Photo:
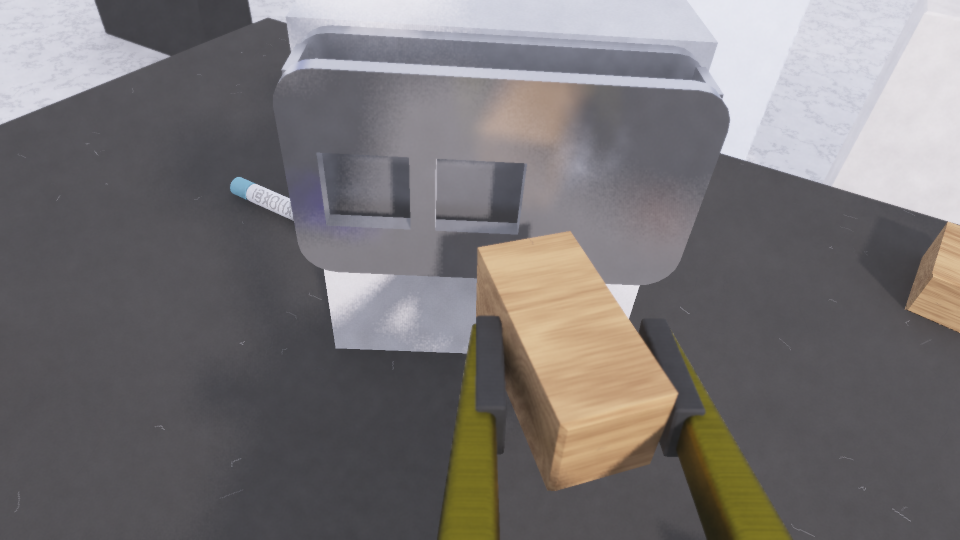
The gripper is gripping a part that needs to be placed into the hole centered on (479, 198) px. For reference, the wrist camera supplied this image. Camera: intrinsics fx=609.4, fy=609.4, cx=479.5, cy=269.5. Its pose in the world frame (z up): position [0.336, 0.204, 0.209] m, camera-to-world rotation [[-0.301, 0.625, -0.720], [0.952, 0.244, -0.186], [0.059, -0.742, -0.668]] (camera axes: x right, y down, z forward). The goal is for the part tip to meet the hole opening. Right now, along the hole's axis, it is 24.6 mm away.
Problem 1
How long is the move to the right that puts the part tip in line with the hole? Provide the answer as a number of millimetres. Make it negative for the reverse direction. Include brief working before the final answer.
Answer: Tip at (519, 272), hole at (479, 198)
Gap along the axis ≈ 24.6 mm
Pushed straight in, it lands at (516, 217)
Its miss has a component of 36.3 px to the right
Scale that way ≈ 3.35 px/mm
Offset = 36.3 / 3.35 = 10.8 mm
So: -10.8
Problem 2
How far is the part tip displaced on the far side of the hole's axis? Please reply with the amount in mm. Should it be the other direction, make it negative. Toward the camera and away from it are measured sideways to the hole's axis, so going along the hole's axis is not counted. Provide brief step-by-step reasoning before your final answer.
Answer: Tip at (519, 272), hole at (479, 198)
Gap along the axis ≈ 24.6 mm
Pushed straight in, it lands at (516, 217)
Its miss has a component of 20.8 px further from the camera
Scale that way ≈ 2.71 px/mm
Offset = 20.8 / 2.71 = 7.7 mm
So: 7.7
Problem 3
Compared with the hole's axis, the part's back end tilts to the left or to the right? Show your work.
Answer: Tip at (519, 272)
50 mm back along its center line: (599, 423)
If it were straight, that would be at (531, 431)
The difference has a component of 68.9 px to the right
At about 4.7 px/mm, that's 68.9 / 4.7 = 14.7 mm
Its back end leans asin(14.7 / 50) = 17° that way, so its tip points to the left
So: right
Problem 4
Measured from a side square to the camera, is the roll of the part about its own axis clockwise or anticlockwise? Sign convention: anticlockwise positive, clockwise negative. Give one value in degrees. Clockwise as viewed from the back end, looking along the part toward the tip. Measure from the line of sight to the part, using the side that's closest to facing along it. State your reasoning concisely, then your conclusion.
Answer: Across its tip, its midline runs from (479, 280) to (559, 265)
Square to the camera, that would run from (482, 292) to (557, 252)
So it's rolled about 24° clockwise
So: -24
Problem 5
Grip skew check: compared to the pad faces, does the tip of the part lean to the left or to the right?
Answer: left
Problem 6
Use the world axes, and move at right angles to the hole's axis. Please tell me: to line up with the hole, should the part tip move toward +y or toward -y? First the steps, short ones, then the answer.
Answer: Move to the right ≈ -10.9 mm, along [-0.30, 0.95, 0.11]
Move further from the camera ≈ -7.7 mm, along [-0.03, 0.10, -0.99]
y: -10.9 × 0.95 + -7.7 × 0.1 = -11.1 mm
So: -y
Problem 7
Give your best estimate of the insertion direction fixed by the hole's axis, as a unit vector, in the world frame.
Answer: [-0.95, -0.30, 0.00]
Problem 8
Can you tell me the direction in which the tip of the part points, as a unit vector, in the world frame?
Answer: [-0.82, -0.57, -0.01]
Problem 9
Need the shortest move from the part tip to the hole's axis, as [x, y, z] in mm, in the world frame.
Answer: [3.5, -11.1, 6.5]
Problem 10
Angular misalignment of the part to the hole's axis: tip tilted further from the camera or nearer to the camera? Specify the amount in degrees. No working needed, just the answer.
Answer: 1 deg nearer
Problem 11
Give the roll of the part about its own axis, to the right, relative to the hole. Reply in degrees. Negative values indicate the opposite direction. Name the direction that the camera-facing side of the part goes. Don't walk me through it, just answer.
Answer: -2
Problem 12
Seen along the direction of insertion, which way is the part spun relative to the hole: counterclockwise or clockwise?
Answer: It's spun counterclockwise.
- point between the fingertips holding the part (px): (568, 338)
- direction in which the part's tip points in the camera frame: [-0.29, -0.65, 0.70]
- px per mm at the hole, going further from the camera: 2.8
